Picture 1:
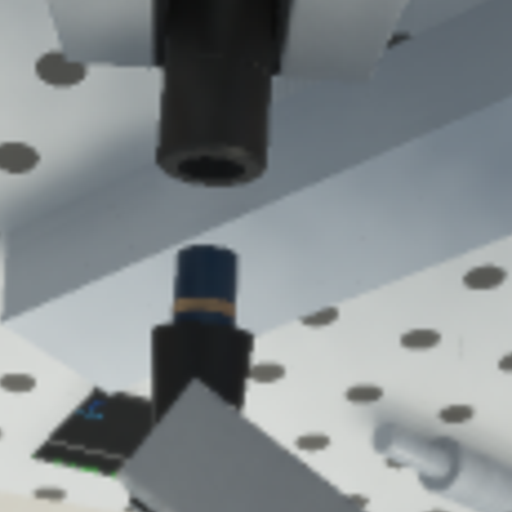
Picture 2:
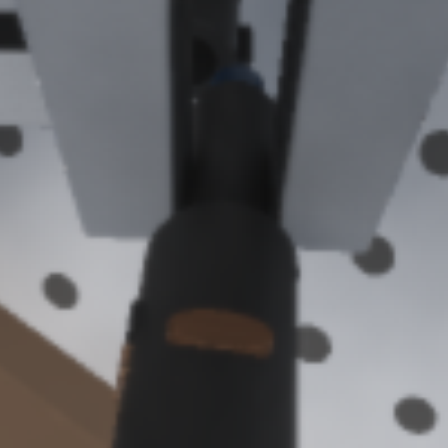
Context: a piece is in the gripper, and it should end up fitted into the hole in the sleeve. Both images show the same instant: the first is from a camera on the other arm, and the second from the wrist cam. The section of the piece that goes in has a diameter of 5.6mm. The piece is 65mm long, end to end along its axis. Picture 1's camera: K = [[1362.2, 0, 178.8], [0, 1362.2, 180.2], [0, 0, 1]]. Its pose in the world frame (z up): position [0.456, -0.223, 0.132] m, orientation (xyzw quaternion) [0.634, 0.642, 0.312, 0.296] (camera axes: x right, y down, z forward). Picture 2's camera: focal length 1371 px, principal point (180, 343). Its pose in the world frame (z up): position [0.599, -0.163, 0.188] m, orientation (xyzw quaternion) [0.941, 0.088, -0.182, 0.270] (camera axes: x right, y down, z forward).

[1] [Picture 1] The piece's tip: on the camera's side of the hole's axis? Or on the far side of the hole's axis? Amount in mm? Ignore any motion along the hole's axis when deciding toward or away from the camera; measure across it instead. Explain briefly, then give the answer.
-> Picture 1: tip at (207, 254), hole at (211, 169)
Picture 2: tip at (237, 88), hole at (189, 61)
Let g be the gap along the axis, d the offset away from picture 1's camera, and s the offset to the right in picture 1
s ≈ 0.2 mm
In picture 1 it looks 7.6 mm out along the axis: 0.94 g + 0.35 d = 7.6
In picture 2 it looks 5.4 mm across the axis (right is positive): 0.99 d - 0.1 s = 5.4
Solving: g = 6.0 mm, d = 5.5 mm
=> Far side, 5.5 mm
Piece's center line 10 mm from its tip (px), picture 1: (200, 364)
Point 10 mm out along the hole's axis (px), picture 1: (203, 279)
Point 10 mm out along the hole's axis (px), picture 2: (182, 104)
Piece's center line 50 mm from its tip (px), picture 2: (210, 388)
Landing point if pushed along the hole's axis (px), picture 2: (240, 63)
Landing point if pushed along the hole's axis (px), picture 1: (212, 190)
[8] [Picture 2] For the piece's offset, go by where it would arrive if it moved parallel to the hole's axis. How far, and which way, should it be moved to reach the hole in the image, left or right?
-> 5.4 mm left
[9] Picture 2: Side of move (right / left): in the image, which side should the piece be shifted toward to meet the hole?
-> Left
